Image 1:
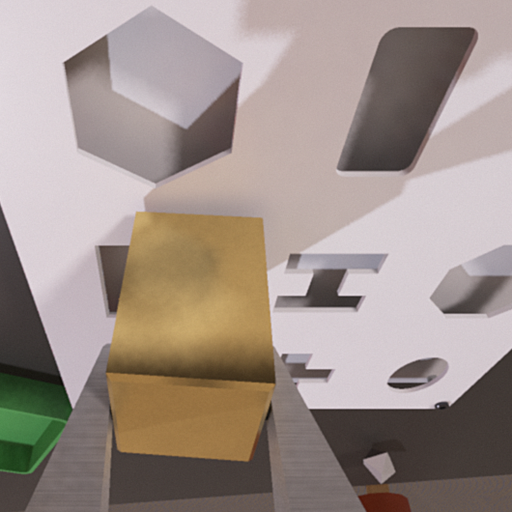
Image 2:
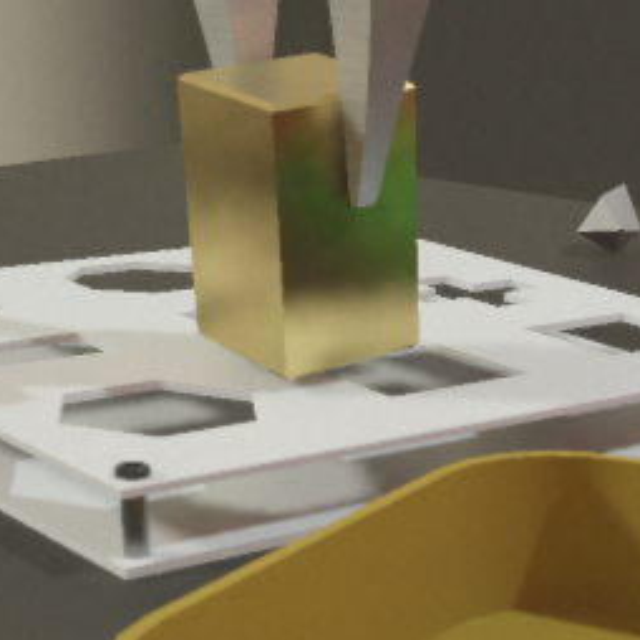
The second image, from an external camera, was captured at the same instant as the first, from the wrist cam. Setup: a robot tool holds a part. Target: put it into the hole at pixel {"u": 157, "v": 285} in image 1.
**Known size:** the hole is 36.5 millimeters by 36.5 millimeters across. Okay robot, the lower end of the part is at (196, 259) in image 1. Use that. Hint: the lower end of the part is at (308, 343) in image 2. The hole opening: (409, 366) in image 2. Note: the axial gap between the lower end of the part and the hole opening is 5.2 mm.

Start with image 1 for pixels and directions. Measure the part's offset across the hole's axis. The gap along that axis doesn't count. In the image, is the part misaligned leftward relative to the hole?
No
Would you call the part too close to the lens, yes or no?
Yes
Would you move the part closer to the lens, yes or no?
No
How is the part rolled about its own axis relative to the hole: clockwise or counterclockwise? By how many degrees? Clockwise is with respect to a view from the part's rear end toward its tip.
0.0°
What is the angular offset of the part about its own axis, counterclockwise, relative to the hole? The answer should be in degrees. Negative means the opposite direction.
0.0
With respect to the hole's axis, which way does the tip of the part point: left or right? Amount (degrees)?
right, 4.3°
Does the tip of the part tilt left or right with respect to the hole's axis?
right
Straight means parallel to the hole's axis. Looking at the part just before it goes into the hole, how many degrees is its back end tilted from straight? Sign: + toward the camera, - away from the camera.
+5.5°
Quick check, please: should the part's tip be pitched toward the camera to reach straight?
Yes
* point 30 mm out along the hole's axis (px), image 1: (156, 360)
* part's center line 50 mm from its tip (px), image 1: (188, 399)
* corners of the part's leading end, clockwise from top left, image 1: (140, 212), (257, 218), (243, 298), (144, 293)
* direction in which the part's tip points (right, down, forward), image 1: [0.08, -0.76, 0.64]
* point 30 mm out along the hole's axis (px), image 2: (410, 230)
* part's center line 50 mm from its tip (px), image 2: (297, 111)
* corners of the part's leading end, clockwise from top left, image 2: (205, 338), (326, 308), (411, 347), (288, 380)
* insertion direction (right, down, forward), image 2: [-0.04, 0.91, 0.42]
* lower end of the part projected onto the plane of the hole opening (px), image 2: (308, 366)
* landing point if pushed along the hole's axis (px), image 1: (195, 246)
